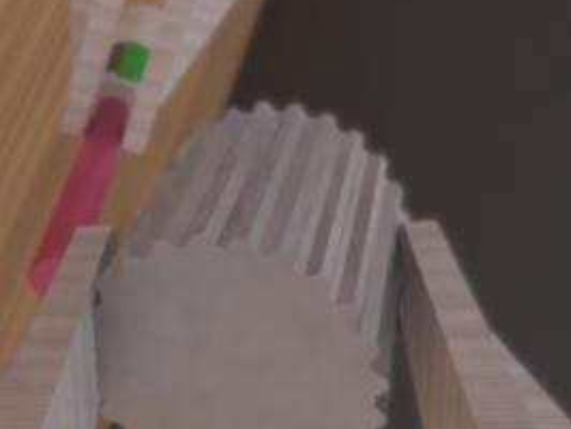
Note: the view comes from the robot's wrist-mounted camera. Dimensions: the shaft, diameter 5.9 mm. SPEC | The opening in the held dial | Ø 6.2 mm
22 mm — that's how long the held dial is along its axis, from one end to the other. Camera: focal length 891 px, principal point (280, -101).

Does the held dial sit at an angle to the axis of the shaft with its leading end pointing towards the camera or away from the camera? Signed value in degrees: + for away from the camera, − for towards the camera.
-5
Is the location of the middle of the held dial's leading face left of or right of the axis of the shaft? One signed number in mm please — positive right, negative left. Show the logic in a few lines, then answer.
Leading end at (284, 214), shaft at (53, 278)
Gap along the axis ≈ 4.7 mm
Pushed straight on, it lands at (282, 191)
Its miss has a component of 212.3 px right
Scale that way ≈ 8.96 px/mm
Offset = 212.3 / 8.96 = 23.7 mm
=> 23.7
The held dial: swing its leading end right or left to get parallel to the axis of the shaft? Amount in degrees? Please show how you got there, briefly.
Leading end at (284, 214)
20 mm back along its center line: (236, 352)
If it were straight, that would be at (292, 346)
The difference has a component of 52.5 px left
At about 11.81 px/mm, that's 52.5 / 11.81 = 4.4 mm
Its back end leans asin(4.4 / 20) = 13° that way, so its leading end points right
=> left, 13°
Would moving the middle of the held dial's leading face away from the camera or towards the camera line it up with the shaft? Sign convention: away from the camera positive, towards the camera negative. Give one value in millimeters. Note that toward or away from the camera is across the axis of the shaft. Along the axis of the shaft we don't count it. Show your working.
Leading end at (284, 214), shaft at (53, 278)
Gap along the axis ≈ 4.7 mm
Pushed straight on, it lands at (282, 191)
Its miss has a component of 118.5 px towards the camera
Scale that way ≈ 8.08 px/mm
Offset = 118.5 / 8.08 = 14.7 mm
=> 14.7
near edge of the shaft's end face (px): (55, 259)
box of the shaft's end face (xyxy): [31, 258, 74, 297]
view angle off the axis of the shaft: 36°
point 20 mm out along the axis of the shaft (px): (4, 414)
